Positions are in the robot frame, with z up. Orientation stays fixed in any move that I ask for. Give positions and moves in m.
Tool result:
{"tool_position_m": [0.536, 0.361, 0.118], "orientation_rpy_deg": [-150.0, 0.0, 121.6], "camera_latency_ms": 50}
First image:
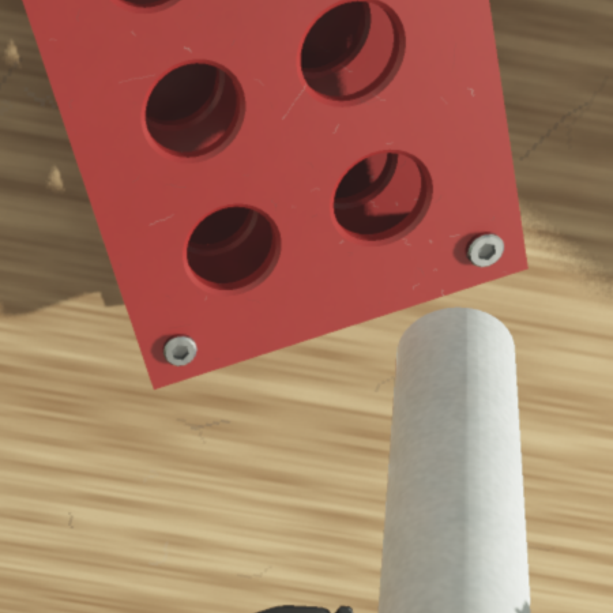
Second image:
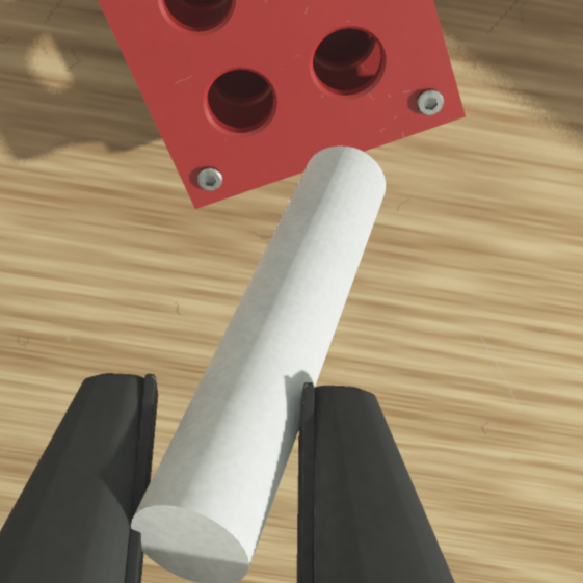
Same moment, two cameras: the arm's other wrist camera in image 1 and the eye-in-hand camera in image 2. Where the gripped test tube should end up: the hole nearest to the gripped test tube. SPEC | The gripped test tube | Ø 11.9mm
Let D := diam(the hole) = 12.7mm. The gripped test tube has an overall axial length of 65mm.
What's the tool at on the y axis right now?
0.361 m
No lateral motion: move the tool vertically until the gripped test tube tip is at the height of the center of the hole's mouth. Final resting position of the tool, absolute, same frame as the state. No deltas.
[0.536, 0.361, 0.077]
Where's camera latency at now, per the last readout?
50 ms
